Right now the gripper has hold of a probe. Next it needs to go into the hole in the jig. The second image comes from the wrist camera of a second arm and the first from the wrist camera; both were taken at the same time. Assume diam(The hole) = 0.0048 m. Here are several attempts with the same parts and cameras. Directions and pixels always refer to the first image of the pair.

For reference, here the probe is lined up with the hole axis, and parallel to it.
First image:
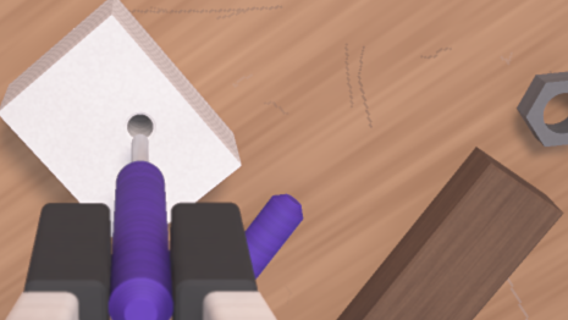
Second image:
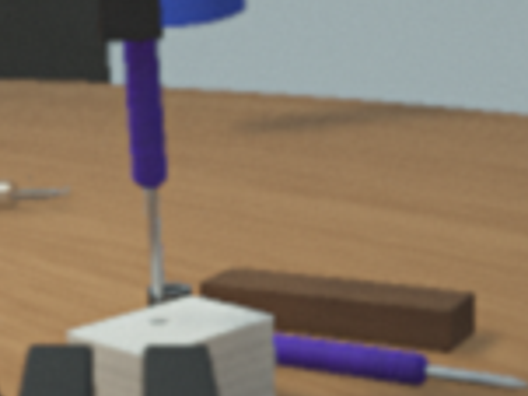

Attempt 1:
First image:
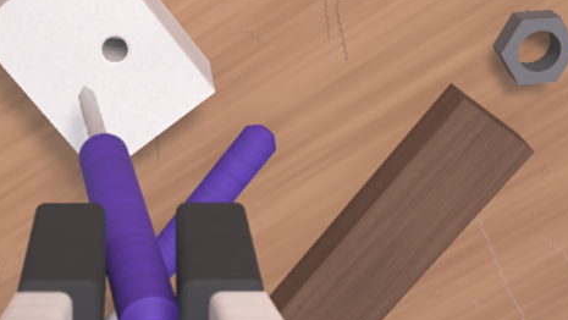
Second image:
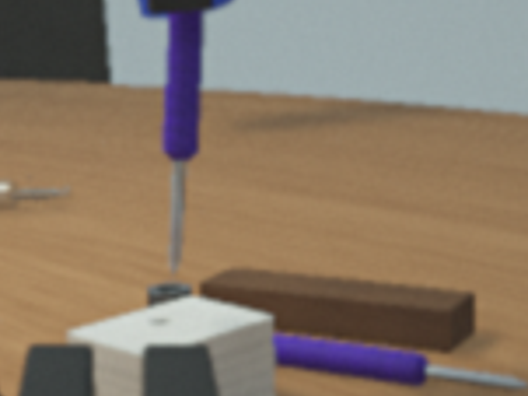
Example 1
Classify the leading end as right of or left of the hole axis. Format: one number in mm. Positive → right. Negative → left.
-5

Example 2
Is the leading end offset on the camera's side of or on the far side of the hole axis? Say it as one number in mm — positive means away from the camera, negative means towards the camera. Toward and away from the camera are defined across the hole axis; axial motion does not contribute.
4
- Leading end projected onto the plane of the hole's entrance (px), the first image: (86, 69)
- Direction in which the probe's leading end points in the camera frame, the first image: [-0.15, -0.51, 0.85]

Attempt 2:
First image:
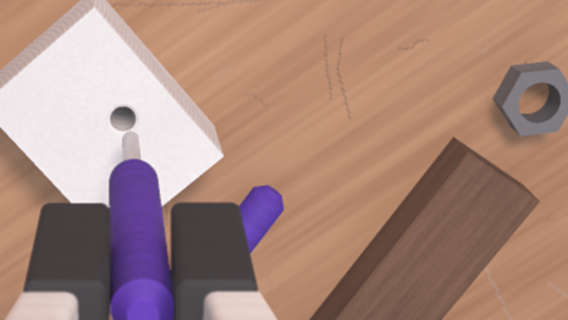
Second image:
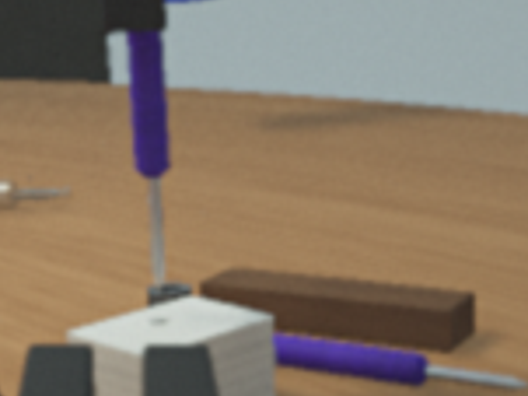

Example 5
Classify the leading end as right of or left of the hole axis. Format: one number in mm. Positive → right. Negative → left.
1

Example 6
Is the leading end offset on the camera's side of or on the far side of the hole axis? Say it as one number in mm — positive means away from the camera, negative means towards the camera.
0
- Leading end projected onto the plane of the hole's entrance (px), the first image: (129, 121)
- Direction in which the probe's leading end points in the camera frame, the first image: [-0.03, -0.38, 0.92]
